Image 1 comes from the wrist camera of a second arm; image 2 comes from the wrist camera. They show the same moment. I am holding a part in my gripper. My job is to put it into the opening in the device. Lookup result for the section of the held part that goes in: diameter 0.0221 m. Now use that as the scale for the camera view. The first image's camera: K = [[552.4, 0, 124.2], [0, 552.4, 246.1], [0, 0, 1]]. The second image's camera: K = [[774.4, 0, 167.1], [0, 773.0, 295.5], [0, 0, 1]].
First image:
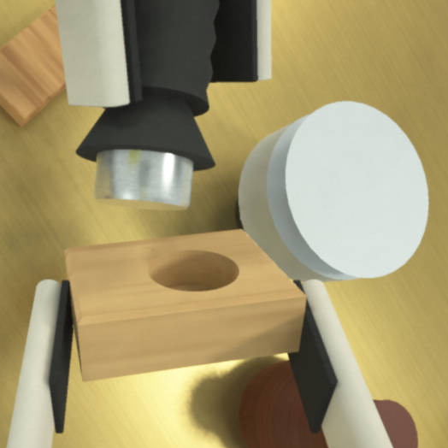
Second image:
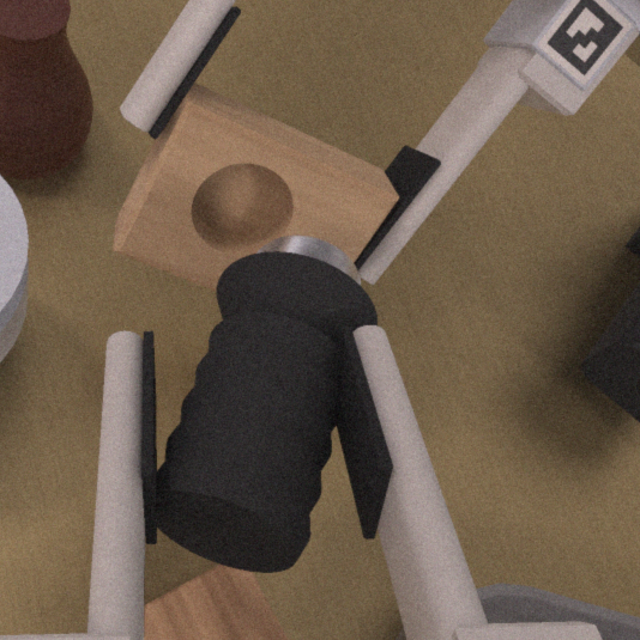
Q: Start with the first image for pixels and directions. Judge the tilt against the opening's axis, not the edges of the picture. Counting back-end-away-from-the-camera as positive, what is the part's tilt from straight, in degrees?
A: 26 degrees
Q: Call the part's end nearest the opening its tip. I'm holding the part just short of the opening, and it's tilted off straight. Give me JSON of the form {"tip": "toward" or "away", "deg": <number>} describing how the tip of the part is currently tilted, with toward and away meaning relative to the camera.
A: {"tip": "toward", "deg": 26}
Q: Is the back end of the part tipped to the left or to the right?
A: right
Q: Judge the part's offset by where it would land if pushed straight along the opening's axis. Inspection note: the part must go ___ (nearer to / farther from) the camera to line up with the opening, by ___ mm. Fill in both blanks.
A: Farther from, 3.4 mm
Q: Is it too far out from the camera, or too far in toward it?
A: Too far in toward the camera, 3.4 mm.
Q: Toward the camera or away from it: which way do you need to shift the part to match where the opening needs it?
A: Away
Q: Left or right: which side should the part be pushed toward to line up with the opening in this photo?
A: right
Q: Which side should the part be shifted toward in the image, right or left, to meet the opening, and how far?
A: Right, 12.2 mm
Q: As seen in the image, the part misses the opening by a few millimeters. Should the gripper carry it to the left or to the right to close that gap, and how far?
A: To the right, 12.2 mm
